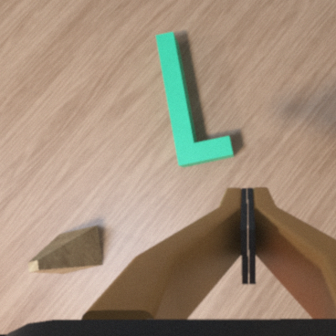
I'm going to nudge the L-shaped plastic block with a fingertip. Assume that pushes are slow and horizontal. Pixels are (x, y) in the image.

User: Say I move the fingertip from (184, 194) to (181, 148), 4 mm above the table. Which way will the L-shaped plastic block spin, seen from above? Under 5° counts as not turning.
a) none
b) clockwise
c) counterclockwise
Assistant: a
